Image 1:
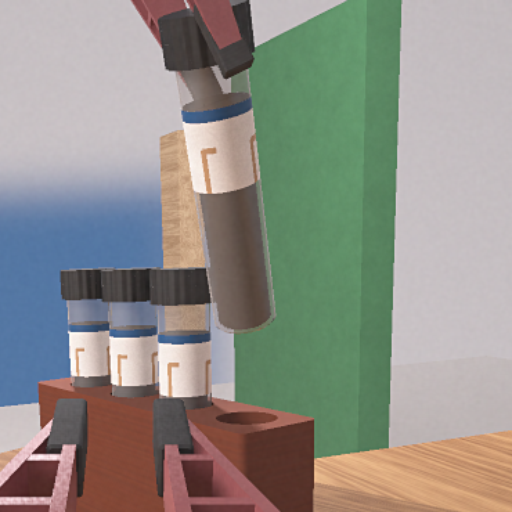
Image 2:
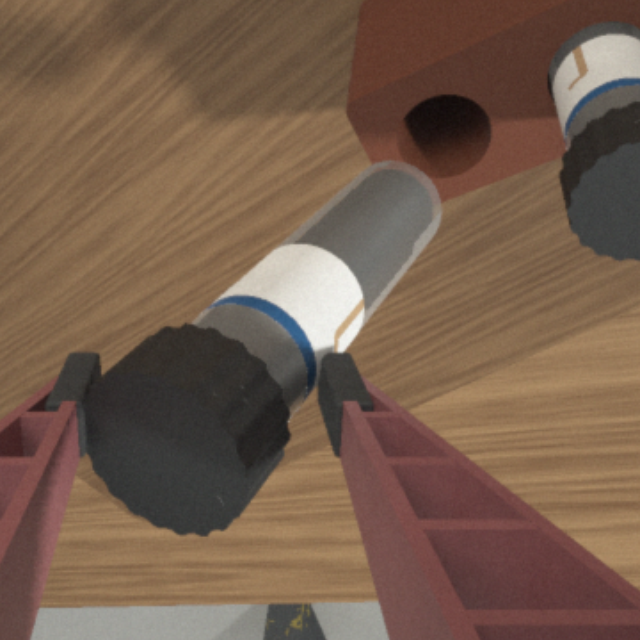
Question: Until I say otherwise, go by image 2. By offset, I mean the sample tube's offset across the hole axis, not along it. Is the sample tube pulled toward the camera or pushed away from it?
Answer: pulled
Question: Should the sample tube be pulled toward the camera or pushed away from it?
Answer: pushed
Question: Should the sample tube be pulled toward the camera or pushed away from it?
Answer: pushed
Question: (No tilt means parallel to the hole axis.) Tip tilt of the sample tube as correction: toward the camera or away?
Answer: As correction, the tip should be tilted 13° toward the camera.
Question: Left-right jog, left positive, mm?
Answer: -11.2 mm
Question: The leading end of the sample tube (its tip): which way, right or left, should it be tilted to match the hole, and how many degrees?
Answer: Left, 17°
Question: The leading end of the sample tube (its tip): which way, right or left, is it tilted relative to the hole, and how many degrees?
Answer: Right, 17°
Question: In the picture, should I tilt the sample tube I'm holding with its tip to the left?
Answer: Yes
